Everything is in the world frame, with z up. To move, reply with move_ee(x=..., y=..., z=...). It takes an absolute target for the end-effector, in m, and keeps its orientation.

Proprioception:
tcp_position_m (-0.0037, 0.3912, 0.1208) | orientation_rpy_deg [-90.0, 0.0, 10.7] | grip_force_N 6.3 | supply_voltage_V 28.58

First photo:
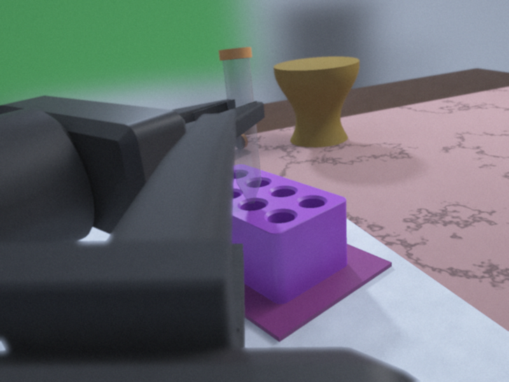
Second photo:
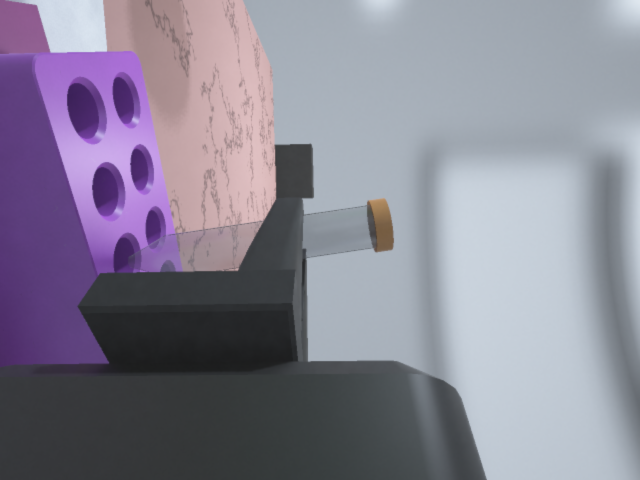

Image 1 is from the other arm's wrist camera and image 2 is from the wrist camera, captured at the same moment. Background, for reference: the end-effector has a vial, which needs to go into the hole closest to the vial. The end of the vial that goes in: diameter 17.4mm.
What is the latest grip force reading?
6.3 N
